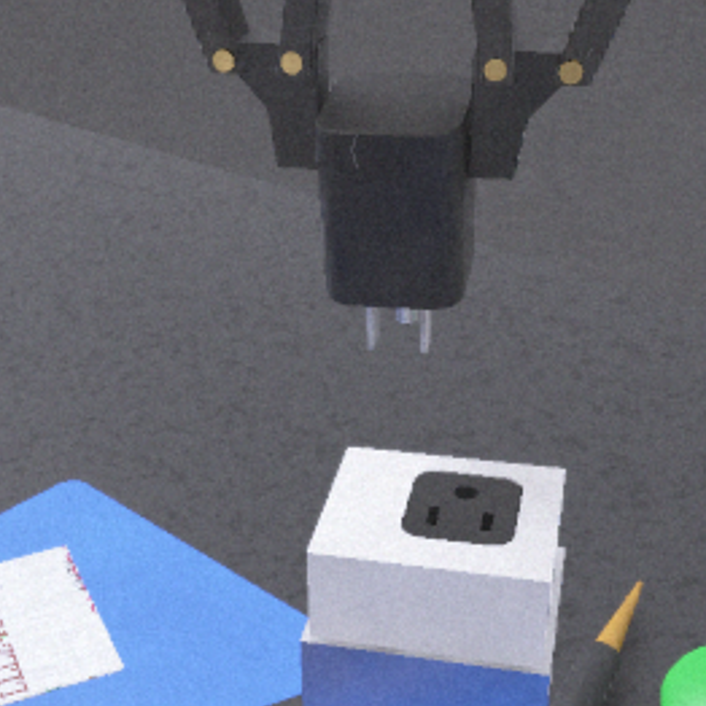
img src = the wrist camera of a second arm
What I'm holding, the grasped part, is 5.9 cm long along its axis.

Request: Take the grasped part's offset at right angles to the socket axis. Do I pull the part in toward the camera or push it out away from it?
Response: Pull it in toward the camera, 31.8 mm.
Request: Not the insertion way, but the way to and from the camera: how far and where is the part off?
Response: 31.8 mm too far from the camera
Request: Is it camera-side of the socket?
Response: No.
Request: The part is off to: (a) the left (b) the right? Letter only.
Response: a
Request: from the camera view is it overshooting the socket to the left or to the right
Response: to the left
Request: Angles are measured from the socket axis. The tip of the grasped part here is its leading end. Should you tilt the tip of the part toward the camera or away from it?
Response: toward
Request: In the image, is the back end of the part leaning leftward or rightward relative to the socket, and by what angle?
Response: Leftward, 2°
